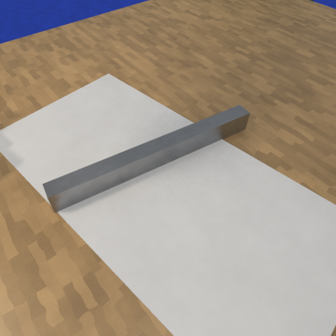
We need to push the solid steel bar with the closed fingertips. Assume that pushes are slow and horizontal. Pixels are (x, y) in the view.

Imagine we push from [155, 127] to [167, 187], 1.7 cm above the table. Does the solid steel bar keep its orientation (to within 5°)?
No
